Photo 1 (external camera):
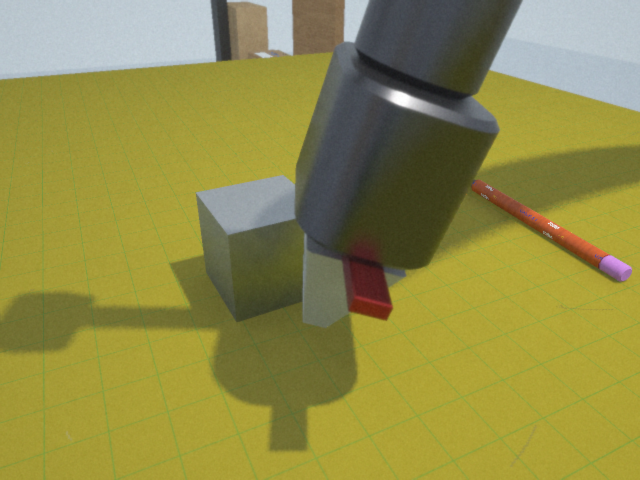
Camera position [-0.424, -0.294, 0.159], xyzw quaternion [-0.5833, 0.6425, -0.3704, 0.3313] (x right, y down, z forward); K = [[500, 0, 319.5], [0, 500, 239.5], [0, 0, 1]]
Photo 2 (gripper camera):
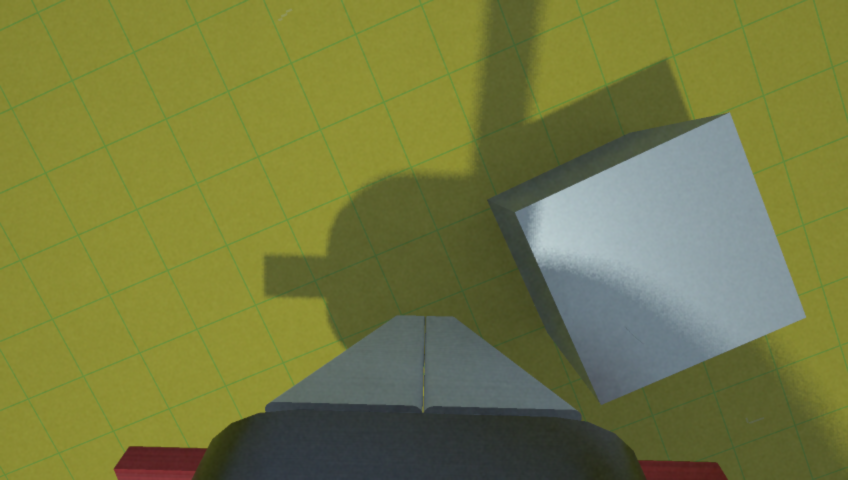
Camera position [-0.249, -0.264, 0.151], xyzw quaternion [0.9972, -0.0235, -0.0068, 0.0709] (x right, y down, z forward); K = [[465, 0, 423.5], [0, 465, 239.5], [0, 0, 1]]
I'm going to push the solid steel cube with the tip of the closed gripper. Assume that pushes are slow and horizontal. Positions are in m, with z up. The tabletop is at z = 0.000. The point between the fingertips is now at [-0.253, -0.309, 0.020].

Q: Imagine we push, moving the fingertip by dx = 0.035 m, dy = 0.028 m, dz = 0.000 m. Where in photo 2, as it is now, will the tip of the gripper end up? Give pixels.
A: [543, 228]

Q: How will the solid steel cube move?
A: It slides, and turns clockwise by about 15° (seen from above).

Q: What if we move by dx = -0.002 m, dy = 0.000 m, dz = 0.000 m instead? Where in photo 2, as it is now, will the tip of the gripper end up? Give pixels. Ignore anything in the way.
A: [418, 329]

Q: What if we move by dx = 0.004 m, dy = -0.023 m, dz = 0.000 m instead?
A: [441, 402]

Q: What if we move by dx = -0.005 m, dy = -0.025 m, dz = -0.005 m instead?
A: [412, 401]
